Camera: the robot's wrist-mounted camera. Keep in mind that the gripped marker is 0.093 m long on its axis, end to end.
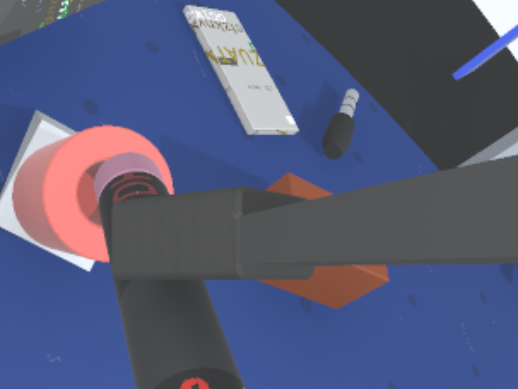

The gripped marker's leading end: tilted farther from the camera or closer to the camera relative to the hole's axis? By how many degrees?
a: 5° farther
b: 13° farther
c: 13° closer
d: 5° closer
b

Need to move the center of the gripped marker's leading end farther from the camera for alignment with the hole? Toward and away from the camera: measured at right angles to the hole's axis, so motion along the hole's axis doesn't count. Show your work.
Leading end at x=127, y=180, hole at x=110, y=193
Gap along the axis ≈ 14.0 mm
Pushed straight in, it lands at x=106, y=183
Its miss has a component of 3.7 px closer to the camera
Scale that way ≈ 4.45 px/mm
Offset = 3.7 / 4.45 = 0.8 mm
So: Yes

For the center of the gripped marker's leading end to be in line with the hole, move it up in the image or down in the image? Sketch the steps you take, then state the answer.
Leading end at x=127, y=180, hole at x=110, y=193
Gap along the axis ≈ 14.0 mm
Pushed straight in, it lands at x=106, y=183
Its miss has a component of 10.8 px up in the image
Scale that way ≈ 4.65 px/mm
Offset = 10.8 / 4.65 = 2.3 mm
So: Down

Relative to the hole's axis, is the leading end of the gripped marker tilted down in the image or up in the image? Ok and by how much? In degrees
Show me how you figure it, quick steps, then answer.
Leading end at x=127, y=180
50 mm back along its center line: x=177, y=348
If it were straight, that would be at x=255, y=168
The difference has a component of 178.1 px down in the image
At about 7.68 px/mm, that's 178.1 / 7.68 = 23.2 mm
Its tail end leans asin(23.2 / 50) = 28° that way, so its leading end points up in the image
So: 28° up

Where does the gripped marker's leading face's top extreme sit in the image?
x=126, y=154

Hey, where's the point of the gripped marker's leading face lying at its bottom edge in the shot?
x=127, y=205

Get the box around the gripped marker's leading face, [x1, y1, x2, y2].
[98, 155, 155, 205]

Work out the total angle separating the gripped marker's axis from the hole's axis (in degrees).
30
